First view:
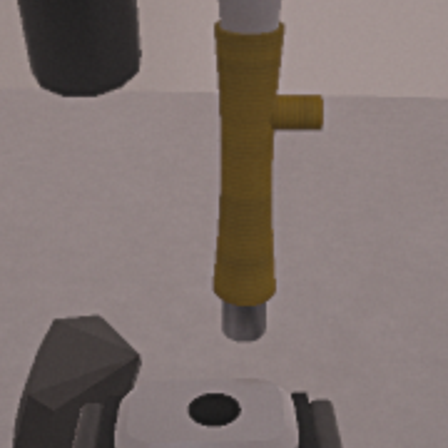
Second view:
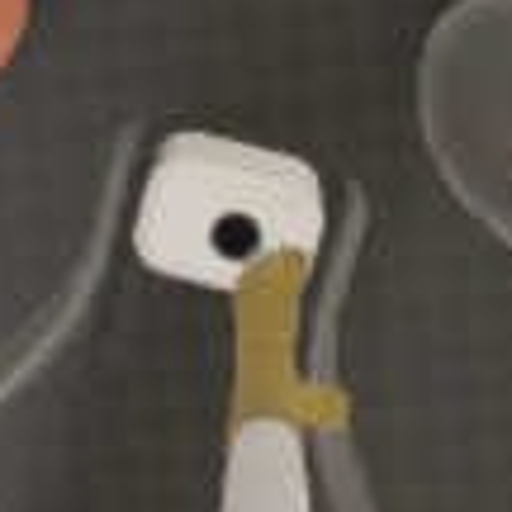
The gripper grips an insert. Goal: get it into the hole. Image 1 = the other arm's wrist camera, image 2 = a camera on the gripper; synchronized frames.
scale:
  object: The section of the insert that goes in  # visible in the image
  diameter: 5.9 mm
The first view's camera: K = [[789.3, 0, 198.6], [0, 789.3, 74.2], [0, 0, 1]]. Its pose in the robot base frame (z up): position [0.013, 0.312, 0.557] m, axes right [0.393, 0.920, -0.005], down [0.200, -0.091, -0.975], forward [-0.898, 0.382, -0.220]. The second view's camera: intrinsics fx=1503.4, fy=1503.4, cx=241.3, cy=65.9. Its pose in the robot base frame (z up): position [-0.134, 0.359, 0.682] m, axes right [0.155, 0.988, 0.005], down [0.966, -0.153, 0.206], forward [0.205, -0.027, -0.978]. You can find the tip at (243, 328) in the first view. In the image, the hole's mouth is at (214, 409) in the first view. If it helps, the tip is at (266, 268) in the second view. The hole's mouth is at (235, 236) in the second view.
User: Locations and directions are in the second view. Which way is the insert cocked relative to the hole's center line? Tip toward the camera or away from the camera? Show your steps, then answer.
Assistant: Tip at (266, 268)
50 mm back along its center line: (265, 499)
If it were straight, that would be at (264, 447)
The difference has a component of 53.5 px away from the camera
At about 9.83 px/mm, that's 53.5 / 9.83 = 5.4 mm
Its tail end leans asin(5.4 / 50) = 6° that way, so its tip points toward the camera
Answer: Toward
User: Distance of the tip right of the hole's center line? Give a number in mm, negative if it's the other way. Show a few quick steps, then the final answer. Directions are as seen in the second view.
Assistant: Tip at (266, 268), hole at (235, 236)
Gap along the axis ≈ 11.4 mm
Pushed straight in, it lands at (266, 240)
Its miss has a component of 31.1 px right
Scale that way ≈ 7.49 px/mm
Offset = 31.1 / 7.49 = 4.2 mm
Answer: 4.2
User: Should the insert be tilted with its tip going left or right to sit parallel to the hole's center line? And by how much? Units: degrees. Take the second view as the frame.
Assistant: 0°
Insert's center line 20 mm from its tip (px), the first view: (246, 191)
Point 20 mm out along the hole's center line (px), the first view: (210, 271)
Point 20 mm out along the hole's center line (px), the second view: (231, 289)
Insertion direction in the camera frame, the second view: [0.02, -0.20, 0.98]
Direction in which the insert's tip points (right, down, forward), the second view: [0.02, -0.31, 0.95]
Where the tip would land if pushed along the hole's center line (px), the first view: (244, 405)
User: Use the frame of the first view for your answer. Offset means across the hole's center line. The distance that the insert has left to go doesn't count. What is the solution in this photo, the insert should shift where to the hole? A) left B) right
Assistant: A
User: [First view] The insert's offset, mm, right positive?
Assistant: 4.1 mm
